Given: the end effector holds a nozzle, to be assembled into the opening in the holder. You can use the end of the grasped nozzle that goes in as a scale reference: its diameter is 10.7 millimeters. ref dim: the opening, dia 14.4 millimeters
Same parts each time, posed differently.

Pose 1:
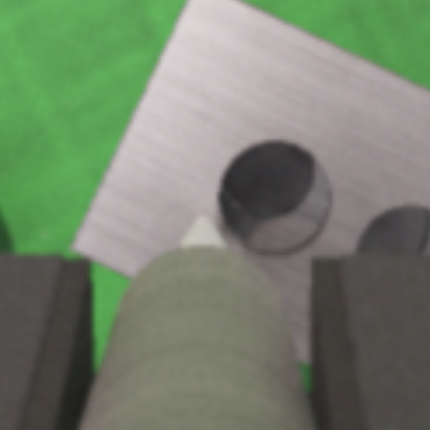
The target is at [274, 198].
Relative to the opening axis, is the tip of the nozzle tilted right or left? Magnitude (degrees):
Left, 1°
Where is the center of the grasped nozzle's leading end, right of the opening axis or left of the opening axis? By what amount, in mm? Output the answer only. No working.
Left, 8.9 mm
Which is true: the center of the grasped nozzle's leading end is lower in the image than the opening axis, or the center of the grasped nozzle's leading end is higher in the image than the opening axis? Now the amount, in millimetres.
Lower, 3.1 mm
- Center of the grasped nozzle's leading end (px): [203, 224]
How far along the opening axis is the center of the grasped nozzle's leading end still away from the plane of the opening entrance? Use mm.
Unclear when looking along the axis: probably 0 to 11 mm. A look from the side would settle it.

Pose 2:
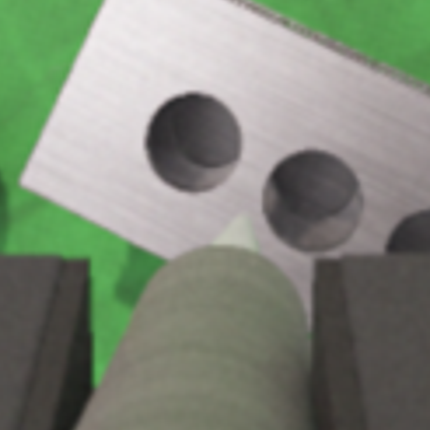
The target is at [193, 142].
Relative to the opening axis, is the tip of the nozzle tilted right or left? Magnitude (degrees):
Left, 2°
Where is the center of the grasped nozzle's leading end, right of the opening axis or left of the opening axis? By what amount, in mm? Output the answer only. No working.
Right, 8.6 mm
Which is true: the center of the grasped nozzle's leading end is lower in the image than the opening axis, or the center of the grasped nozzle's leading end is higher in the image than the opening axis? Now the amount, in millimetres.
Lower, 7.5 mm
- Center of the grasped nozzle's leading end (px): [242, 223]
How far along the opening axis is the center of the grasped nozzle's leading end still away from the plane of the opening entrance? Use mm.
Unclear when looking along the axis: probably 14 to 31 mm. A look from the side would settle it.

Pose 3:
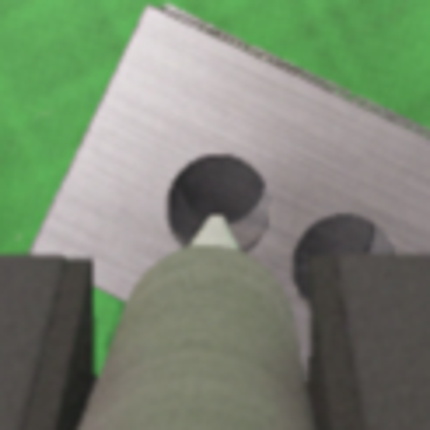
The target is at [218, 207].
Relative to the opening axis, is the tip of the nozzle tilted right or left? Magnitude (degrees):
0°
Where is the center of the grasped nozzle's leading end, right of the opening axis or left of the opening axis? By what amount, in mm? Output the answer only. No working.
0.0 mm
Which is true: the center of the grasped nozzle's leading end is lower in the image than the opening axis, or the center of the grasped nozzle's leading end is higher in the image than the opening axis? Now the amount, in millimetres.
0.0 mm
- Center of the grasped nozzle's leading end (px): [216, 225]
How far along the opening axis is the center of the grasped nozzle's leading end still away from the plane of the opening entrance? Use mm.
Unclear when looking along the axis: probably 6 to 23 mm. A look from the side would settle it.

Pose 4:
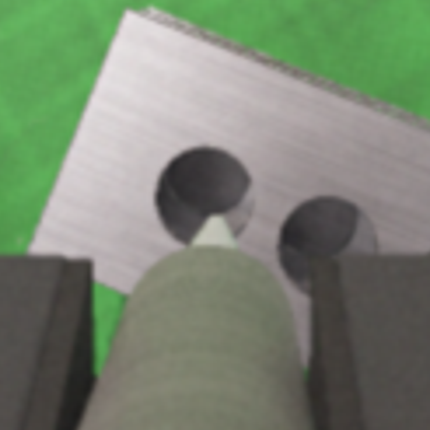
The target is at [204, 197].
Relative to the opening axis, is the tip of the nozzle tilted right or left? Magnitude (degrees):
0°
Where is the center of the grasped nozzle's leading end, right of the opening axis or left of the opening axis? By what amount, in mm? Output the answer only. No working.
Right, 2.0 mm
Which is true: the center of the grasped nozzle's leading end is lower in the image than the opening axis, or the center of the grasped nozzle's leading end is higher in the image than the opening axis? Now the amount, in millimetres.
Lower, 0.1 mm
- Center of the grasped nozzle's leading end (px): [216, 225]
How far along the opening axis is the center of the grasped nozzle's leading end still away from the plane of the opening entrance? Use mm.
Unclear when looking along the axis: probably 14 to 31 mm. A look from the side would settle it.

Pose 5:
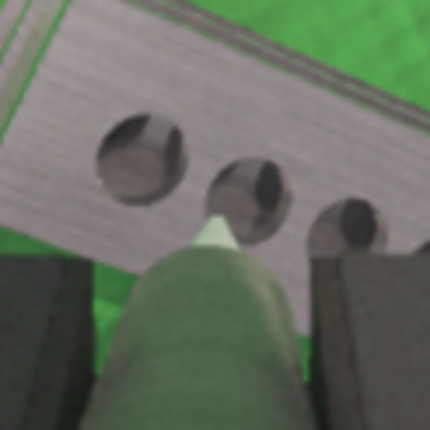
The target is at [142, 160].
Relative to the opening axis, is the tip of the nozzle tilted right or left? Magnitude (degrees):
Right, 17°
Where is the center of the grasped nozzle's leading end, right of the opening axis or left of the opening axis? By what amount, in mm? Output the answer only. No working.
Right, 2.5 mm
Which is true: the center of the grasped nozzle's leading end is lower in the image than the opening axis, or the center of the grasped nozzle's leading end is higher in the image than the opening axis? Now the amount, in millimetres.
Higher, 2.1 mm
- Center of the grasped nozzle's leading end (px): [216, 225]
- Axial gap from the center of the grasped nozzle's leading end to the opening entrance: 30.4 mm

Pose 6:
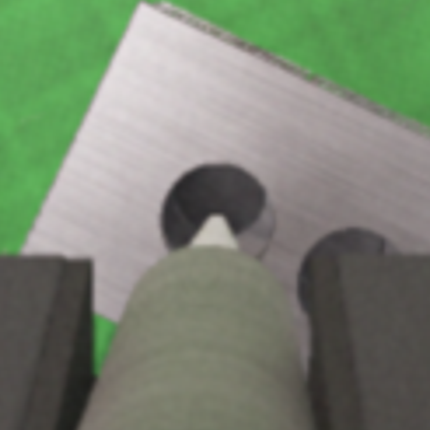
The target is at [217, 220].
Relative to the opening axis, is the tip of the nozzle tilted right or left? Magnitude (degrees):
0°
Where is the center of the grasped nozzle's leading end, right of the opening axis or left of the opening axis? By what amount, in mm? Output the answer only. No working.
0.0 mm
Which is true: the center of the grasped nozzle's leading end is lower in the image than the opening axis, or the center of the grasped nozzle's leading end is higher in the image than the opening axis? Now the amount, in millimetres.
Lower, 0.5 mm
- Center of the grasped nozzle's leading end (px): [216, 225]
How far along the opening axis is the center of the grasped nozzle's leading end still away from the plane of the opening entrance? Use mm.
Unclear when looking along the axis: probably 0 to 10 mm. A look from the side would settle it.

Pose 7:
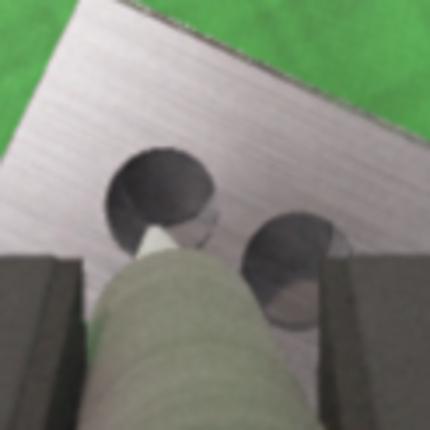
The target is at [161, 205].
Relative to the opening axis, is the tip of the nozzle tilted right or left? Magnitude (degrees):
Left, 5°
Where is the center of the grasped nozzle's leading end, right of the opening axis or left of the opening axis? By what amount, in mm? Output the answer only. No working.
Left, 0.8 mm
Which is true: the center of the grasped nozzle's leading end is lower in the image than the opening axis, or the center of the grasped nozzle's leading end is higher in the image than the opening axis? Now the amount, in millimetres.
Lower, 3.6 mm
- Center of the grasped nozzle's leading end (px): [155, 235]
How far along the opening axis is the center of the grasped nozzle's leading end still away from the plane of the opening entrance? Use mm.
Unclear when looking along the axis: probably 0 to 10 mm. A look from the side would settle it.

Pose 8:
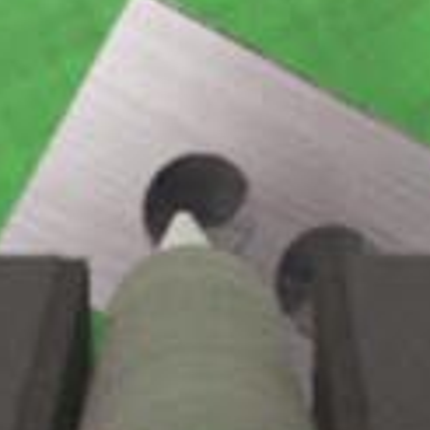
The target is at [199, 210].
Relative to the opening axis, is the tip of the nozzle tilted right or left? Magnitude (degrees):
Left, 2°
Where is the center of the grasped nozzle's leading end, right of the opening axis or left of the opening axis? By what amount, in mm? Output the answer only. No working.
Left, 2.0 mm
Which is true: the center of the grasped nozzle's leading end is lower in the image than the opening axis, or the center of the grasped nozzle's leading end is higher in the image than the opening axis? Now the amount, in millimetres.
Lower, 1.2 mm
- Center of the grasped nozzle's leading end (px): [182, 221]
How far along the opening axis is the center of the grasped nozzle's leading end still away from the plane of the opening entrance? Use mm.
Unclear when looking along the axis: probably 0 to 10 mm. A look from the side would settle it.
